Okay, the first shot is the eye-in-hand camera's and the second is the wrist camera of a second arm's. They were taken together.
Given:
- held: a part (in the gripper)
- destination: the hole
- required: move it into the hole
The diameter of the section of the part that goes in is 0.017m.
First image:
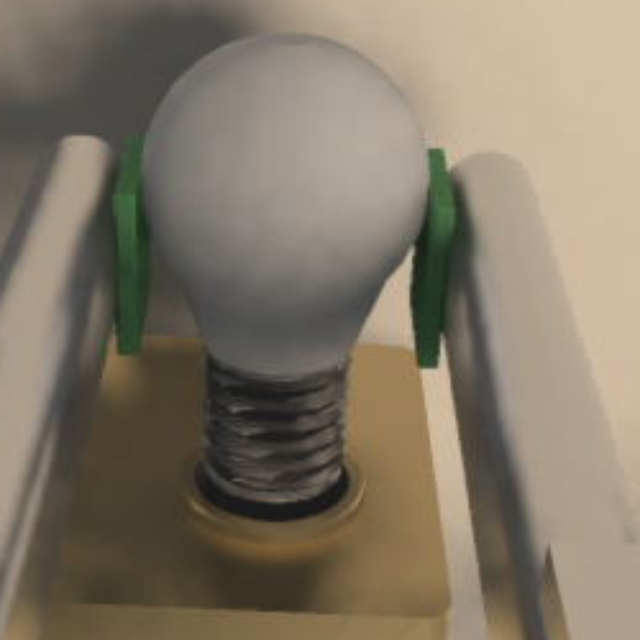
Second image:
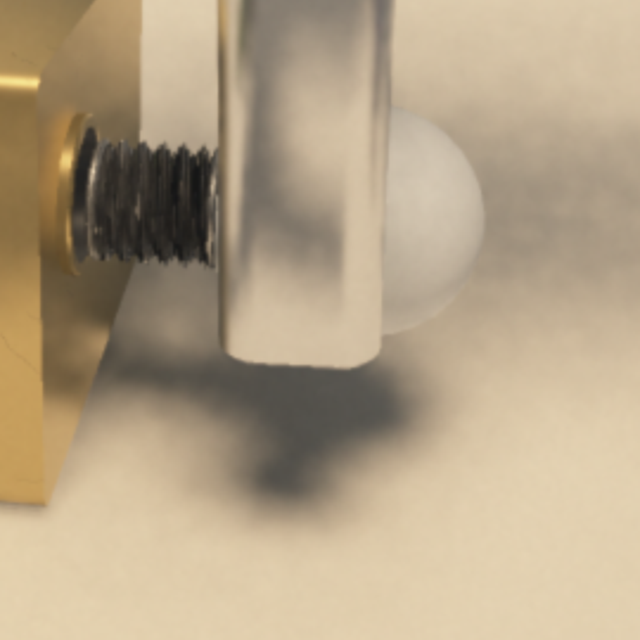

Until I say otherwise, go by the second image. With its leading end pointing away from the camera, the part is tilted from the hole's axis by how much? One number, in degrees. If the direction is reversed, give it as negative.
0
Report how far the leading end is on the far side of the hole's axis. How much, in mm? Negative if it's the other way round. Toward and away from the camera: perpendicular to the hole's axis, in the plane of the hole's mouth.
0.2
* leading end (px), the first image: (272, 465)
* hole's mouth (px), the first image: (272, 476)
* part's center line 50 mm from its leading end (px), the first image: (290, 50)
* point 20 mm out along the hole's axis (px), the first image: (278, 326)
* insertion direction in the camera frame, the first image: [-0.03, 0.88, 0.48]
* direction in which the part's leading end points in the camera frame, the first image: [-0.03, 0.87, 0.48]
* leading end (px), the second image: (95, 198)
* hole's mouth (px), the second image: (86, 194)
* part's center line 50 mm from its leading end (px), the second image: (473, 226)
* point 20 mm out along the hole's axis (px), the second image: (234, 205)
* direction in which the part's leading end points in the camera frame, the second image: [-0.99, -0.06, 0.11]
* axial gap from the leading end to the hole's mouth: 1.2 mm
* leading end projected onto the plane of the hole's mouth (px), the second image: (86, 198)
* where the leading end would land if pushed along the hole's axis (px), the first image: (272, 474)
